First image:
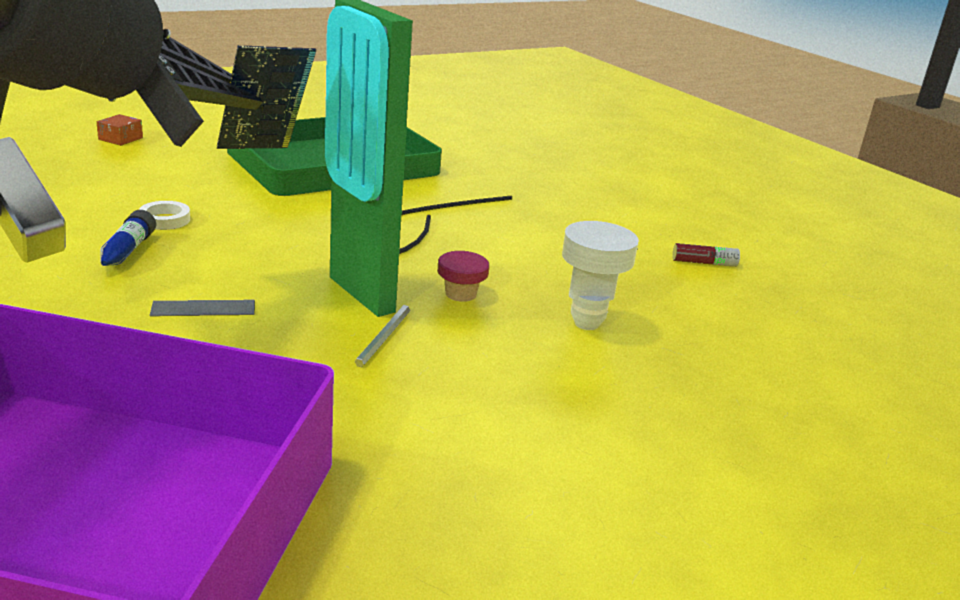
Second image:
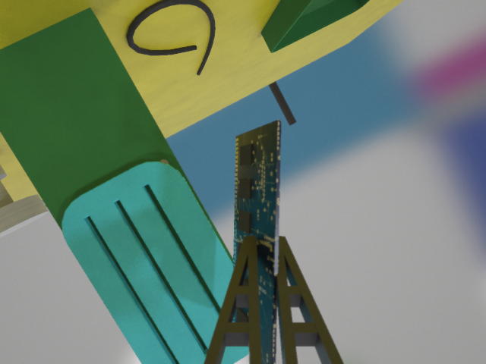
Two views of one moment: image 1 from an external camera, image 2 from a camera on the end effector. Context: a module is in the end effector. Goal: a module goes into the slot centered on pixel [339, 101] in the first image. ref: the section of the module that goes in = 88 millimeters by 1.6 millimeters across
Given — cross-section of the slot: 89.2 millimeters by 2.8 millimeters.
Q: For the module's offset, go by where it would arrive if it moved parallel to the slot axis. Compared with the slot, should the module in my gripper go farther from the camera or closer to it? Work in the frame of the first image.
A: It should go closer to the camera.
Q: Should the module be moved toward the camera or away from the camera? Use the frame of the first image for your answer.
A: toward the camera
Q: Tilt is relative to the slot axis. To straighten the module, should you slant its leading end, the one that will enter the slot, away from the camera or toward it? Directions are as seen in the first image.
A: away
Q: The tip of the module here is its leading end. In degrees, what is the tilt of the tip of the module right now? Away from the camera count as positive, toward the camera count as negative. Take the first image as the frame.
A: -8°
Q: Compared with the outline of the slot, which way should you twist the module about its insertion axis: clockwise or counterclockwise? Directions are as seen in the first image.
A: Twist it counterclockwise.
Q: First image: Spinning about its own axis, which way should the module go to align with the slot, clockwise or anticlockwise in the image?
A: It should go anticlockwise.
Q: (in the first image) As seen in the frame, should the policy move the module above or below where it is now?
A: Below
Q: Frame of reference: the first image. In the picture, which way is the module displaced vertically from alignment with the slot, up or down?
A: Up
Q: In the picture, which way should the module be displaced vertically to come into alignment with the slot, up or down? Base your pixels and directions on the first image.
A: Down
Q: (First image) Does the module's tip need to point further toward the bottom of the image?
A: No
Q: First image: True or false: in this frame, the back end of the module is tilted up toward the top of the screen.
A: True
